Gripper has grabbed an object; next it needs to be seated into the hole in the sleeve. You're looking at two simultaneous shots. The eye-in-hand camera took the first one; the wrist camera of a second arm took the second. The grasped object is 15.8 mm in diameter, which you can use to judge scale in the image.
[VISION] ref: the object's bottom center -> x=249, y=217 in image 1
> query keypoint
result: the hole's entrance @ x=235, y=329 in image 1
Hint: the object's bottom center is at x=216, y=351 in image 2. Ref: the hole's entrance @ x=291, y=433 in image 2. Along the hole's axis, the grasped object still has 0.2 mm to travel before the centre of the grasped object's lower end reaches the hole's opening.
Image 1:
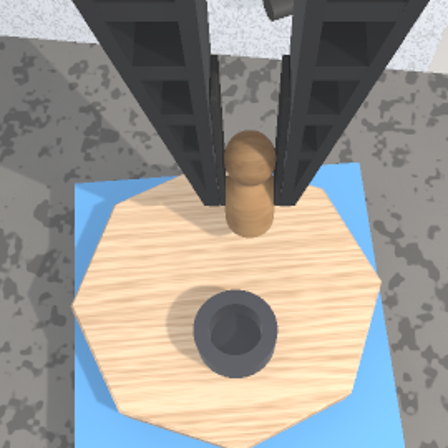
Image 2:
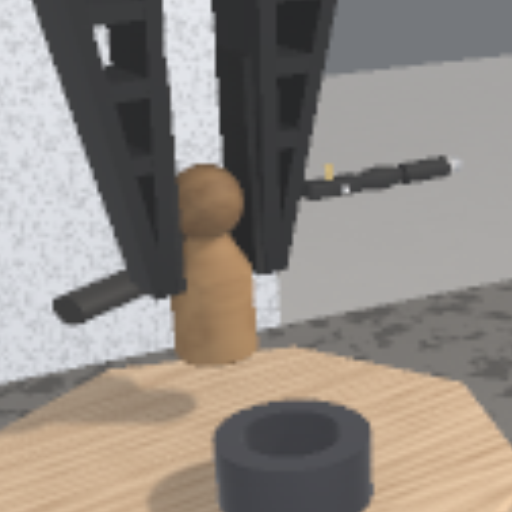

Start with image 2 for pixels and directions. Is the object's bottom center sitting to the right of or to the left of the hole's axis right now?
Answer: Left

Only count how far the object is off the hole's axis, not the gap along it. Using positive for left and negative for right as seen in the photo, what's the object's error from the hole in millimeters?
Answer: +12 mm

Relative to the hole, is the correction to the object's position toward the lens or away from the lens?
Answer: Toward the lens

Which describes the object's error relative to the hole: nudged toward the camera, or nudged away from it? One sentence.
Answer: It's nudged away from the camera.
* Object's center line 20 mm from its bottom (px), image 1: x=249, y=180
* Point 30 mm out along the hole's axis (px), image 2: x=281, y=260
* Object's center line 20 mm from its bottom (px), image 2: x=208, y=251
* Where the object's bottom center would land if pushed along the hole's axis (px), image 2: x=216, y=352
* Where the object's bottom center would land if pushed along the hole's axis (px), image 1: x=249, y=217

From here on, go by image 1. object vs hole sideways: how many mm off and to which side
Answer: 6 mm, right

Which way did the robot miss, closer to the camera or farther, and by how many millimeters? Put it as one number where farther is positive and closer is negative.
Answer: +39 mm

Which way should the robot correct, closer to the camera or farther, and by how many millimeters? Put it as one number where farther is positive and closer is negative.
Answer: -39 mm
